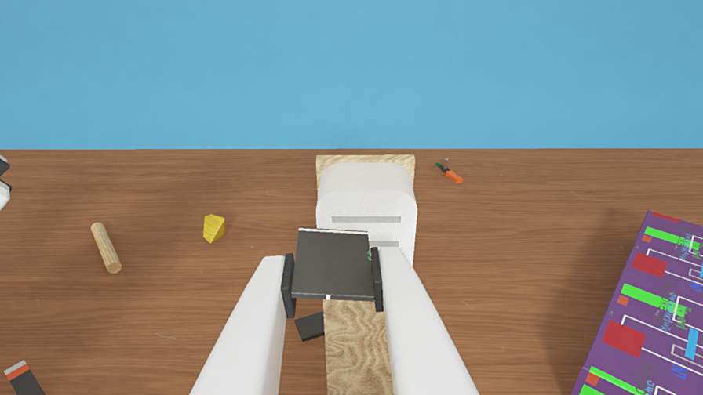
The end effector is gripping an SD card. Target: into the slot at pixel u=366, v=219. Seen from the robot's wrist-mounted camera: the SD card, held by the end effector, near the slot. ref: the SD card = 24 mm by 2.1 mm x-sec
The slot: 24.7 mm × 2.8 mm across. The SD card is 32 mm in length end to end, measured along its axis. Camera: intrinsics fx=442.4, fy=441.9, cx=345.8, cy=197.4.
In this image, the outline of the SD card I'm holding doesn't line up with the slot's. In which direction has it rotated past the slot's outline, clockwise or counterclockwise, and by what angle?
Clockwise, 5°.
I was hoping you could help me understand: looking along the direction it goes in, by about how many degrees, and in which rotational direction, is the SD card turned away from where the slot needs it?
5° clockwise
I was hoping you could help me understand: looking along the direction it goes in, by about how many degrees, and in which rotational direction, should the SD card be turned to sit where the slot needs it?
5° counterclockwise
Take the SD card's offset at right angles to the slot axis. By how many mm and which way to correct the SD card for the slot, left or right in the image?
11.6 mm right
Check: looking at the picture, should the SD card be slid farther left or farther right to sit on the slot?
Farther right
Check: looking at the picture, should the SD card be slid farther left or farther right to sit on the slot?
Farther right
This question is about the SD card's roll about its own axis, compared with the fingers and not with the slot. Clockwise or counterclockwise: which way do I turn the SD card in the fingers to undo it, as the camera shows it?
counterclockwise
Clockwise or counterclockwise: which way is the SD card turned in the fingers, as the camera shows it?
clockwise
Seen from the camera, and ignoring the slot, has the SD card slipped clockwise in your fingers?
Yes
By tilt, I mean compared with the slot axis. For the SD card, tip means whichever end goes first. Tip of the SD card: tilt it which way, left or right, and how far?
2° to the right
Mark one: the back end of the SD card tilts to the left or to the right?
right
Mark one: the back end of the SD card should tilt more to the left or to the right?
left
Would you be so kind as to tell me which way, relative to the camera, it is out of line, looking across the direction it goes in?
Away from the camera
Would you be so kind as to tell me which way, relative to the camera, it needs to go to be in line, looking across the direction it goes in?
Toward the camera
